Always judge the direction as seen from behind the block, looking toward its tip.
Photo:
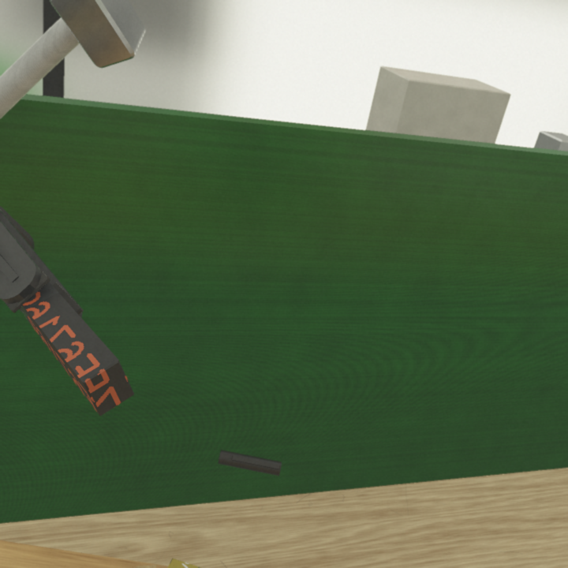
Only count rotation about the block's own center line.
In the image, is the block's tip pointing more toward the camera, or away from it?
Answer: Toward

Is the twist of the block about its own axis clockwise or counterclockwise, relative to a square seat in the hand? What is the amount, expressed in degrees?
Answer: 17° counterclockwise
